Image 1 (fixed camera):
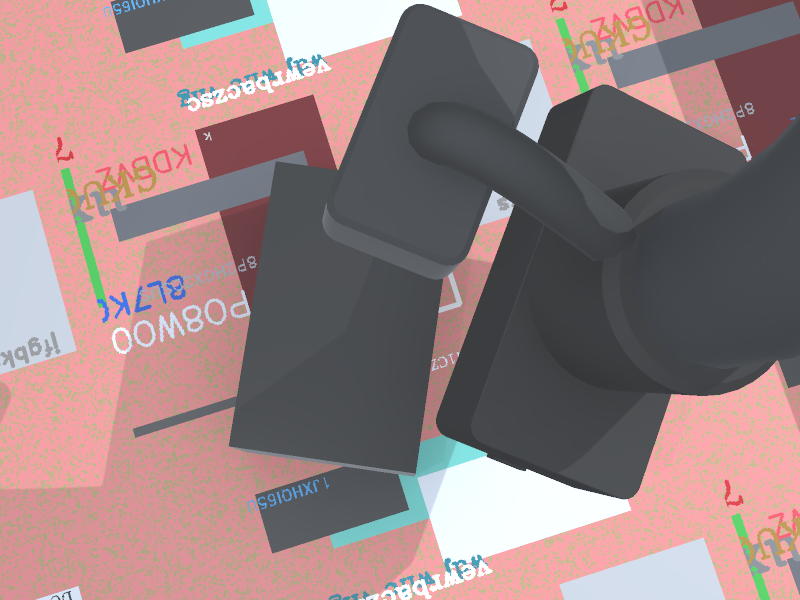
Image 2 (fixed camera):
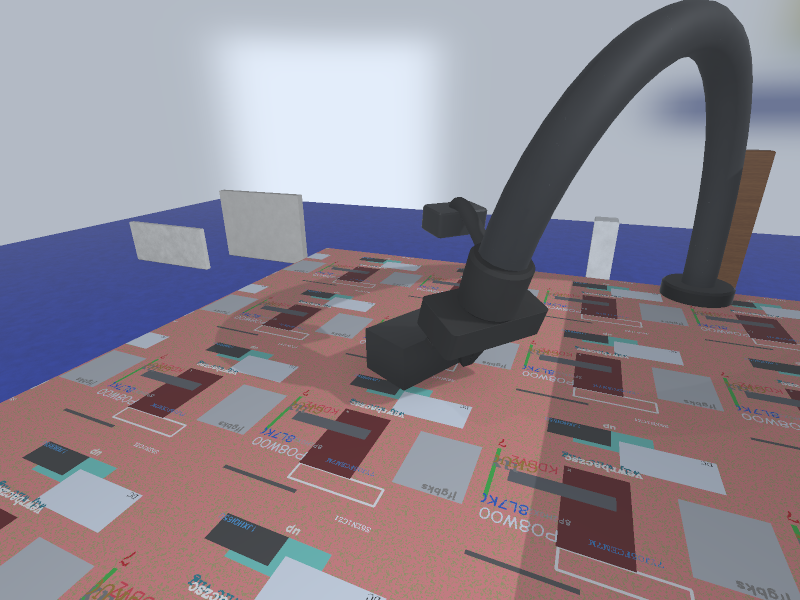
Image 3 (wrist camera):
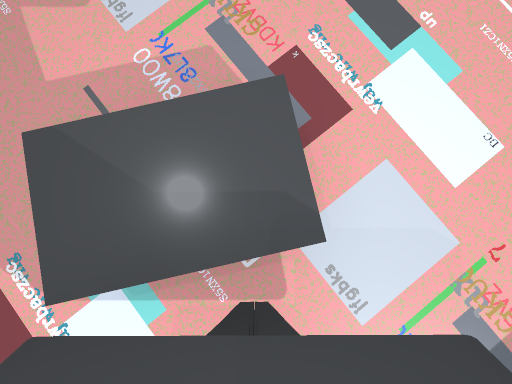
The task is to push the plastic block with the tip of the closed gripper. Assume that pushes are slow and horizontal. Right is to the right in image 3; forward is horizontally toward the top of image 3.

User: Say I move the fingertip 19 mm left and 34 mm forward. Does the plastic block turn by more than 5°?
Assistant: No.
